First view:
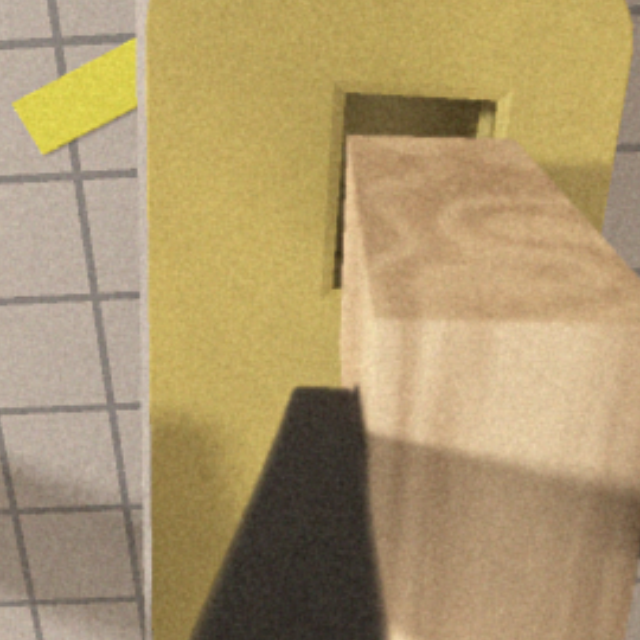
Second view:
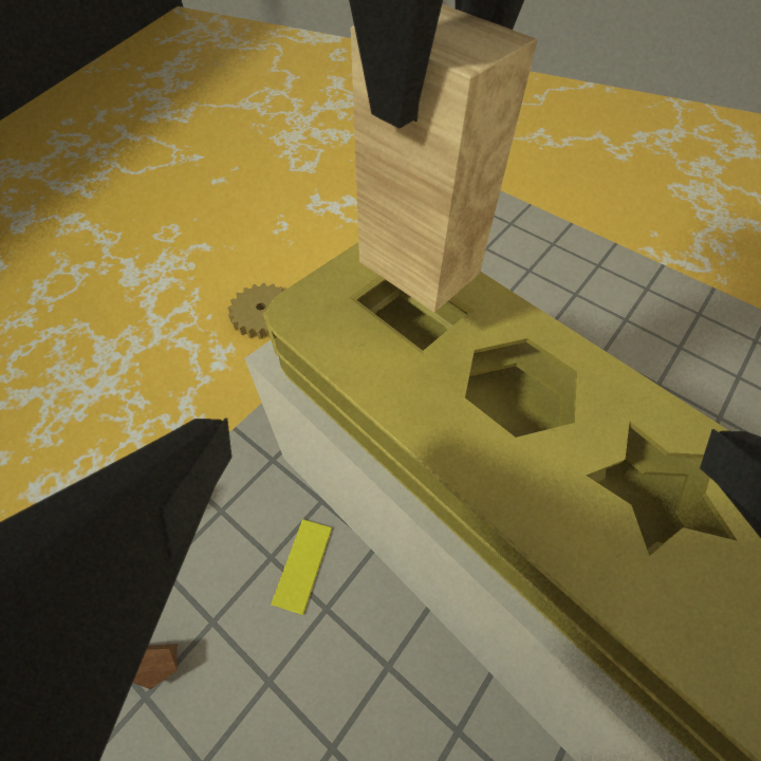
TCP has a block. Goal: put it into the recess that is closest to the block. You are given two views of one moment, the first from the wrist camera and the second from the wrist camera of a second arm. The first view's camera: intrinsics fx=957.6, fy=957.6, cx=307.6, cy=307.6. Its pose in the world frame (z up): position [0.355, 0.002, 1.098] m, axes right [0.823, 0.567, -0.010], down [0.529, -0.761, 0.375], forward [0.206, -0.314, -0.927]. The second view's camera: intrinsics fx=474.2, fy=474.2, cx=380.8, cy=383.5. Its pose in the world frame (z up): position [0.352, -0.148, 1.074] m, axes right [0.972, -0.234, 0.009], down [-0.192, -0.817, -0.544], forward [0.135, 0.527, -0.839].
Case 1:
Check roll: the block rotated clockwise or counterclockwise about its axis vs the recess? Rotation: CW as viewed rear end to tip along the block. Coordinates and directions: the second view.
counterclockwise

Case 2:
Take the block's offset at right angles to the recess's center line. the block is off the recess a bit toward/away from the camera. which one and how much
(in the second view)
toward, 1 mm

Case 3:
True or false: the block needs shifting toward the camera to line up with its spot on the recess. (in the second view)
False

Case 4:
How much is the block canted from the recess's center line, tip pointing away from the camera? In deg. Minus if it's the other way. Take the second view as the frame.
0.0
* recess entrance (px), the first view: [412, 200]
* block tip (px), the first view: [423, 246]
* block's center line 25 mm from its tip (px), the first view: [442, 305]
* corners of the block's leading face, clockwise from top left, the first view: [347, 134], [514, 138], [492, 348], [340, 345]
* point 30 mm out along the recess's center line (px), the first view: [431, 255]
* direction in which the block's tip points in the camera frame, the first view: [0.01, -0.38, 0.93]
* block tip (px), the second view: [419, 268]
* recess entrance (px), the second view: [411, 304]
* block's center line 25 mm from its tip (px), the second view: [425, 208]
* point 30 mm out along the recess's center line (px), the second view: [417, 244]
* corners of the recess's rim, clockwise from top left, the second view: [356, 297], [401, 265], [468, 311], [423, 349]
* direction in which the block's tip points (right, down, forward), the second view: [-0.01, 0.54, 0.84]
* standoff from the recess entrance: 20 mm
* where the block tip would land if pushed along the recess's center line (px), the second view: [415, 306]
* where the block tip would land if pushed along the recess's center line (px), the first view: [411, 210]

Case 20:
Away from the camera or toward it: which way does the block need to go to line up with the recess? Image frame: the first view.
toward
